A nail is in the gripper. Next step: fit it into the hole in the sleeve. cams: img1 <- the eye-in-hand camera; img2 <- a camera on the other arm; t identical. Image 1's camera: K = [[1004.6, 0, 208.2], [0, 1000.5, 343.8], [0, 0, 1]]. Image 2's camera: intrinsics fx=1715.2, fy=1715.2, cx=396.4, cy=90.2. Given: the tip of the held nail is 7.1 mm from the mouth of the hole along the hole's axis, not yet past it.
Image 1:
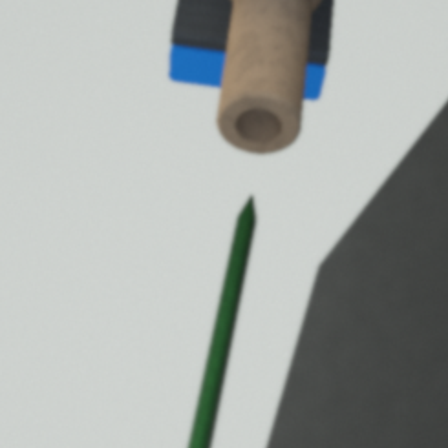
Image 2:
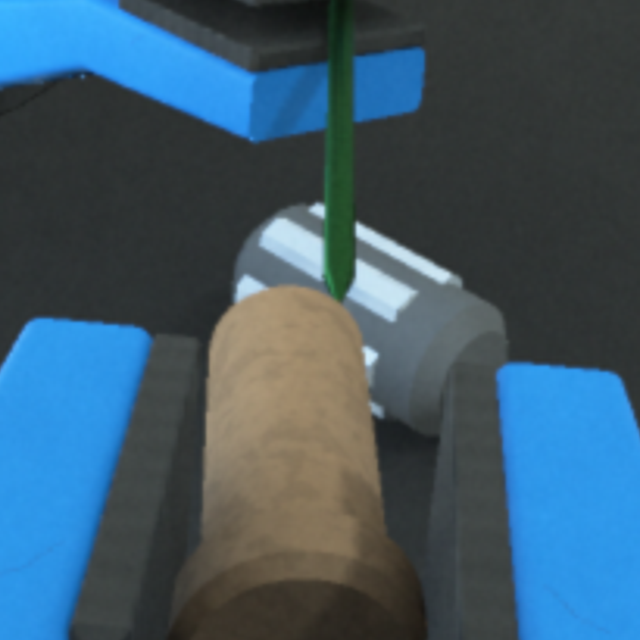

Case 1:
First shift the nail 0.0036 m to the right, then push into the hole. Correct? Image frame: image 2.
Not yet. That move goes the wrong way. Tilt the nail's back end 3° to the left and 3° away from the viewer, pivoting on its tip. Move the nail 0.0036 m to the left. Then guide it straight in.
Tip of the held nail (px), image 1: [251, 195]
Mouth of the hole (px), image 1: [258, 126]
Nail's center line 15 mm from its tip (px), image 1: [229, 305]
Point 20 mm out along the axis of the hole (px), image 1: [241, 264]
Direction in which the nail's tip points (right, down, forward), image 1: [0.18, -0.84, 0.51]
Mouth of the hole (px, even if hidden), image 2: [286, 350]
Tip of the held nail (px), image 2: [338, 303]
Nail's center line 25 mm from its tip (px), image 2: [340, 137]
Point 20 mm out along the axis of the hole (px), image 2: [281, 213]
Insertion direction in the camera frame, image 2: [0.08, 0.37, -0.93]
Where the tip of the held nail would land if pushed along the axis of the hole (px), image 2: [343, 357]
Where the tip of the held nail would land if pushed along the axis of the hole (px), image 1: [257, 149]
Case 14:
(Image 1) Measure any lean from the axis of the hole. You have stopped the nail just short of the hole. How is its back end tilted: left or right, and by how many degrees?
Left, 4°
